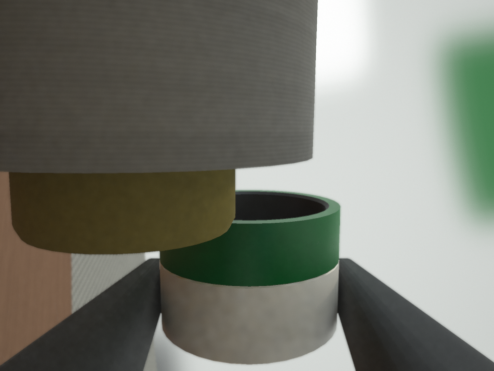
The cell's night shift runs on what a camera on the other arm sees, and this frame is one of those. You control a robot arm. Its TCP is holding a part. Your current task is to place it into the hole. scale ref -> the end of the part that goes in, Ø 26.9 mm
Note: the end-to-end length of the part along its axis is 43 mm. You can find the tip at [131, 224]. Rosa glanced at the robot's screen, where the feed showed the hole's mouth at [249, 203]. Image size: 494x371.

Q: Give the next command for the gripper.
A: Shift the part 18.4 mm right and 27.5 mm away from the camera. Then slide it straight in.
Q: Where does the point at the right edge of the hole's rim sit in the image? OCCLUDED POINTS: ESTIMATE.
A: [322, 201]
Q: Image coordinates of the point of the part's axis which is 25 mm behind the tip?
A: [126, 23]
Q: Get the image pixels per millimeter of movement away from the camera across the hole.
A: 1.1
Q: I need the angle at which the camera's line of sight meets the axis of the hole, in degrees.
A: 80°
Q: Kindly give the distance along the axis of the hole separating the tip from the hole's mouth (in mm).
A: 2.5 mm
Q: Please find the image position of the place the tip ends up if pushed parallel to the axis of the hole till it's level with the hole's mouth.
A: [132, 243]
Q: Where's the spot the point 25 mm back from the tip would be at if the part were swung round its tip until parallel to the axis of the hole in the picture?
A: [123, 23]
